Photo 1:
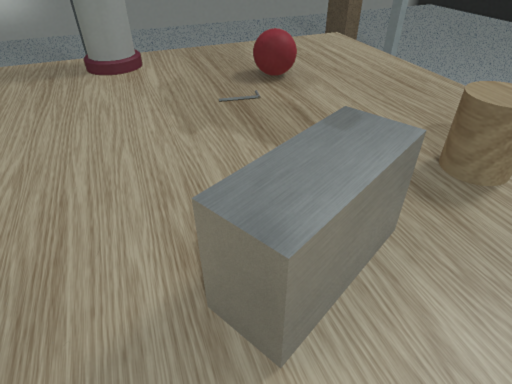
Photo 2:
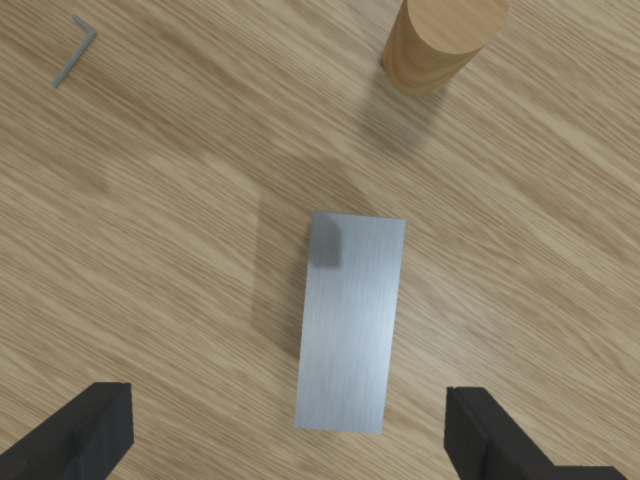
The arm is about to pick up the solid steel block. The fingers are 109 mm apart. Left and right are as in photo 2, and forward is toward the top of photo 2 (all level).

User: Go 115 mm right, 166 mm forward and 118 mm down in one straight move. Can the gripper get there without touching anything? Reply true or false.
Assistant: true
